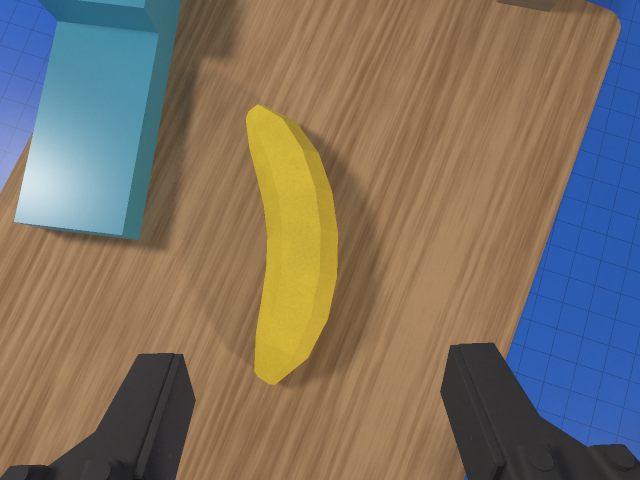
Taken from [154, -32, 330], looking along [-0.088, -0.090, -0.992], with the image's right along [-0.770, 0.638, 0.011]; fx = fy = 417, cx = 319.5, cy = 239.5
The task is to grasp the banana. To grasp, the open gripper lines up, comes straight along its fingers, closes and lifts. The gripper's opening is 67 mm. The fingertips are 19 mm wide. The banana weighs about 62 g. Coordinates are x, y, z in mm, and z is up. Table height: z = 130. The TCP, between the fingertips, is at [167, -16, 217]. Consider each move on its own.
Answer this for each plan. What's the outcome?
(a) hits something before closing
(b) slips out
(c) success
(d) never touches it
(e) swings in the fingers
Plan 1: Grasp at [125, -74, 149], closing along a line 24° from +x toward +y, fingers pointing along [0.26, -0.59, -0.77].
a
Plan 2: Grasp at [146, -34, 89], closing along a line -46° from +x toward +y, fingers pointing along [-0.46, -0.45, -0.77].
a
